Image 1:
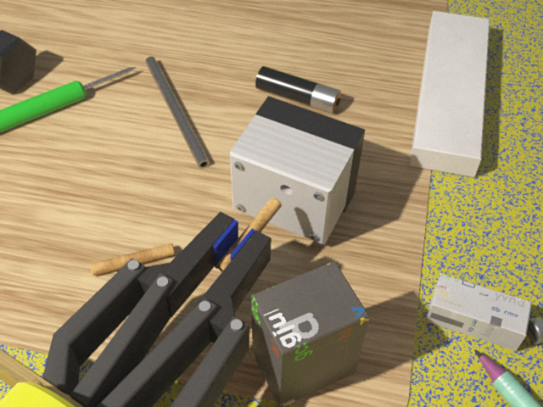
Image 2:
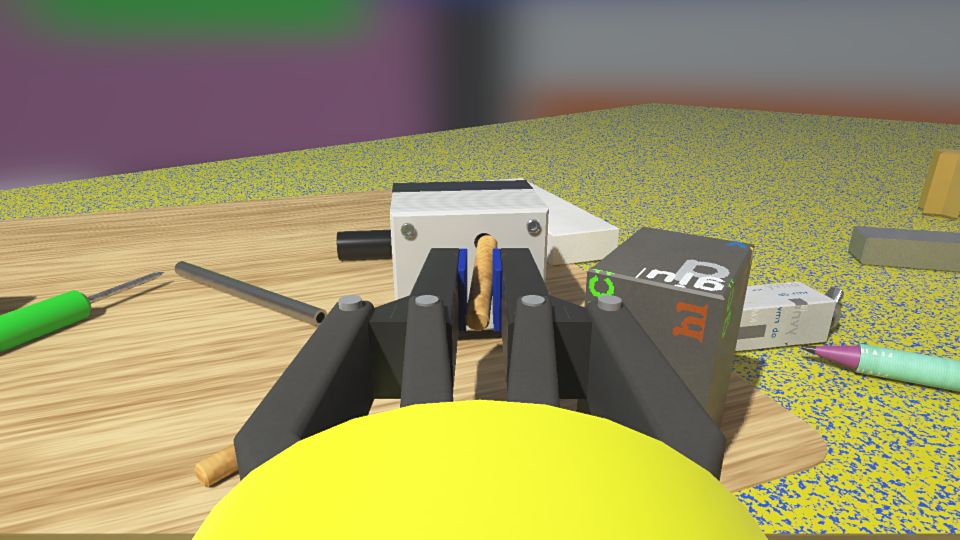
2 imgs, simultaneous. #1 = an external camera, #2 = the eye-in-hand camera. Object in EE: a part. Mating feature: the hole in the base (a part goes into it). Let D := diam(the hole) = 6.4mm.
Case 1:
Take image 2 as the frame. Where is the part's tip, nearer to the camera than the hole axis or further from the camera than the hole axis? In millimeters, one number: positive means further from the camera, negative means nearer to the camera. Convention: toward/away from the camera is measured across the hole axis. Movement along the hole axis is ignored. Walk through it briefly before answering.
Image 2: tip at (487, 243), hole at (483, 242)
Image 1: tip at (276, 201), hole at (286, 189)
Let g be the gap along the axis, d the offset away from image 2's camera, and s the offset to the right in image 2
s ≈ 1.1 mm
In image 2 it looks 0.8 mm out along the axis: 0.34 g + 0.94 d - 0.01 s = 0.8
In image 1 it looks 6.8 mm out along the axis: 0.82 g + 0.46 d - 0.35 s = 6.8
Solving: g = 10.4 mm, d = -2.9 mm
Answer: -2.9
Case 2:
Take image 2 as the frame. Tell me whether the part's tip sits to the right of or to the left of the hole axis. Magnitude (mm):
Right, 1.1 mm
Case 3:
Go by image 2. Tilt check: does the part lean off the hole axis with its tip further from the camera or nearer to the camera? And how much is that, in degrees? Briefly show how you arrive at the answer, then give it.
Tip at (487, 243)
30 mm back along its center line: (480, 296)
If it were straight, that would be at (501, 279)
The difference has a component of 9.7 px further from the camera
At about 3.44 px/mm, that's 9.7 / 3.44 = 2.8 mm
Its back end leans asin(2.8 / 30) = 5° that way, so its tip points nearer to the camera
Answer: Nearer, 5 degrees
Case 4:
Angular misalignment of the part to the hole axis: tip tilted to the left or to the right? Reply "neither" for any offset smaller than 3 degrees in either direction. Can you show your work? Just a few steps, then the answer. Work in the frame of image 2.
Tip at (487, 243)
30 mm back along its center line: (480, 296)
If it were straight, that would be at (501, 279)
The difference has a component of 26.2 px to the left
At about 3.77 px/mm, that's 26.2 / 3.77 = 6.9 mm
Its back end leans asin(6.9 / 30) = 13° that way, so its tip points to the right
Answer: Right
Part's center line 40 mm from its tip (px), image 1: (223, 267)
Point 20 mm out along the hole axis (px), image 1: (267, 220)
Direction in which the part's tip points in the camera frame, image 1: [0.59, -0.73, 0.35]
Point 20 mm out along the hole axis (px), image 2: (491, 263)
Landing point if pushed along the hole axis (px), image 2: (483, 233)
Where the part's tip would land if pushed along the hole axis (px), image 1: (286, 185)
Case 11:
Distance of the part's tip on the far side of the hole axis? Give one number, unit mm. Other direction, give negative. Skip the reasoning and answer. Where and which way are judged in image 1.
-2.9
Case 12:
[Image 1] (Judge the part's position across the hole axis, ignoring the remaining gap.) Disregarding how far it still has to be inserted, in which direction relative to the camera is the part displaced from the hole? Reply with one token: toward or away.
toward
